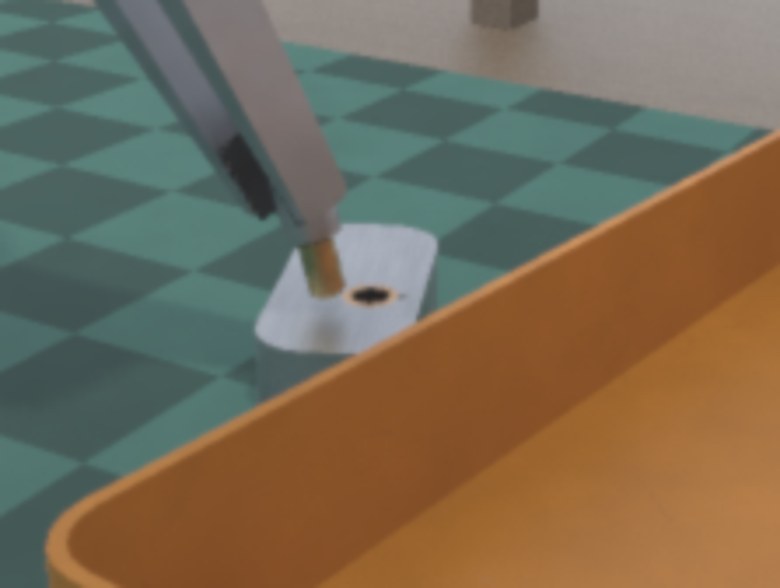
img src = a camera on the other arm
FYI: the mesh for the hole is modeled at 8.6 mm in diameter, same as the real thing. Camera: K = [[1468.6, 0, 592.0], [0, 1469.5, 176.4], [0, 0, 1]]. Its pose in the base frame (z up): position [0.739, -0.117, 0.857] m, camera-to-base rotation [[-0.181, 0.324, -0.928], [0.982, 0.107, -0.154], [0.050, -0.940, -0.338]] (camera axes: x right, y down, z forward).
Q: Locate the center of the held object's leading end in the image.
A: (329, 294)
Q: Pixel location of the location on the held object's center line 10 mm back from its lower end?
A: (318, 251)
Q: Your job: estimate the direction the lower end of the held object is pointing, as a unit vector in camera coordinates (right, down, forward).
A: [0.19, 0.94, 0.28]
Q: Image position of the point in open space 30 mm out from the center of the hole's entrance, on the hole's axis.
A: (370, 168)
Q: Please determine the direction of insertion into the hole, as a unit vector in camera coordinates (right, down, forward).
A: [-0.05, 0.94, 0.34]
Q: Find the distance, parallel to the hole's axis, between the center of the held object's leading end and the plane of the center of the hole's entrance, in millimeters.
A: 4 mm
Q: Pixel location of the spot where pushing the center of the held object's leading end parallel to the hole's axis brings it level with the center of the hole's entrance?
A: (329, 309)
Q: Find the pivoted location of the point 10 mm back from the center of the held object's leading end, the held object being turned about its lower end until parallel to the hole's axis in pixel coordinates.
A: (328, 251)
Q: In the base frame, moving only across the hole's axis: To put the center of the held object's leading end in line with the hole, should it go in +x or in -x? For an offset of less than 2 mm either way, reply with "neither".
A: -x
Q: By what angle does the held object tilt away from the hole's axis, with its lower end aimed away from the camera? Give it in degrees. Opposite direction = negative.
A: -5.6
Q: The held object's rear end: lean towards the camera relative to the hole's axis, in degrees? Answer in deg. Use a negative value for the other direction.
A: -5.6
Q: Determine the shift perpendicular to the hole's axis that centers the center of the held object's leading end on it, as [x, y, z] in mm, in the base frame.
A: [-9.3, 6.2, 0.0]
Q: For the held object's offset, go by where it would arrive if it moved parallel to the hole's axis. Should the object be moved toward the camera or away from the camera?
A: away from the camera
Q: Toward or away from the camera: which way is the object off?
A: Toward the camera
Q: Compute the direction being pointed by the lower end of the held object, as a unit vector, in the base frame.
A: [0.02, 0.24, -0.97]
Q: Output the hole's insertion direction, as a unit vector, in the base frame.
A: [0.00, 0.00, -1.00]
